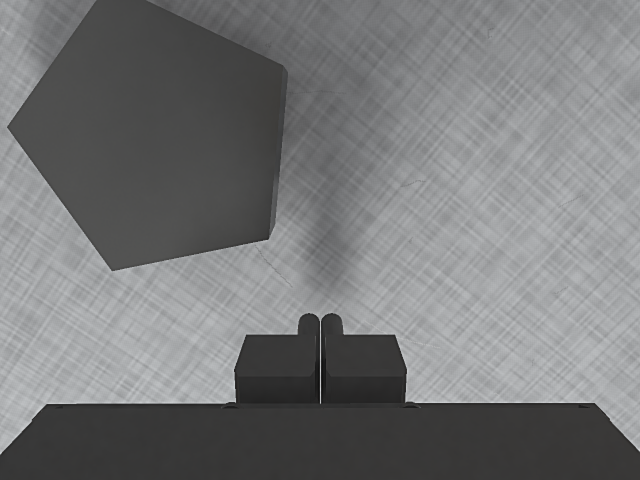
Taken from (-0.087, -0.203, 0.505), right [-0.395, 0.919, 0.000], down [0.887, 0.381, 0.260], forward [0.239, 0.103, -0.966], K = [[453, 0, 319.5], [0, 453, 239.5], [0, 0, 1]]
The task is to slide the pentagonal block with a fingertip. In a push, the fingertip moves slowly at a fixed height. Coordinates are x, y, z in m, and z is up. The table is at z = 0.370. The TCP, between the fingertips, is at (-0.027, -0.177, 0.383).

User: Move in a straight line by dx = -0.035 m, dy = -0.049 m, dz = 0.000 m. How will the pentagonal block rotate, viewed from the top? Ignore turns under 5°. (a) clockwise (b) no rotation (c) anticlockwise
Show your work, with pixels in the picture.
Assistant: The push goes from (320, 346) to (206, 172).
In the picture, it goes mostly up.
The center of mass is at (167, 141). Projected to the push's height, it's at (163, 142).
The push's line passes right of the center of mass.
Pushing up, right of the center of mass, turns it counterclockwise.
Answer: c

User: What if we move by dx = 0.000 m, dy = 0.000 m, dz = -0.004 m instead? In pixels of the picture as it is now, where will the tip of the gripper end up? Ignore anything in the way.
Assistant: (319, 339)

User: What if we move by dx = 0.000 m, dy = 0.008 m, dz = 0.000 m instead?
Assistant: (345, 355)

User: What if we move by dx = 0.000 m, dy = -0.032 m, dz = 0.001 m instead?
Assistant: (218, 307)
